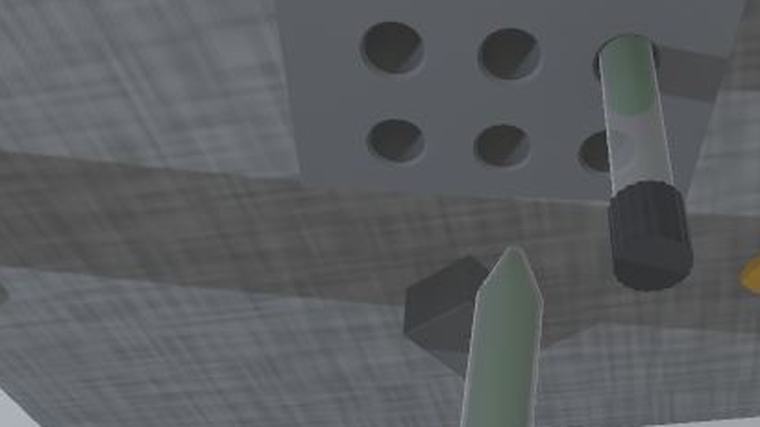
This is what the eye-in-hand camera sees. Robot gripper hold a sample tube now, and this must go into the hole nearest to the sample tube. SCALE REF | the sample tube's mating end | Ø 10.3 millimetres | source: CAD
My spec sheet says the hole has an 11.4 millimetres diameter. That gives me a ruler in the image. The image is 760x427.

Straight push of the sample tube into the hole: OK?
No. Swing the sample tube's tail end 5° to the right and 6° toward the viewer, pivoting on its leading end. Then slide it straight in.
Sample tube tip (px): (514, 250)
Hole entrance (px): (511, 57)
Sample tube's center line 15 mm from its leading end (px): (506, 331)
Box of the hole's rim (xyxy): [481, 31, 540, 82]
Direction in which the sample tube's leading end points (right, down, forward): [0.09, -0.87, 0.49]
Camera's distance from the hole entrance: 18.5 cm
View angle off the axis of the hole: 35°
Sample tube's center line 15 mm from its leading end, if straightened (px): (515, 324)
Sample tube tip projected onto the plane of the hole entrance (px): (512, 56)
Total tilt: 8°
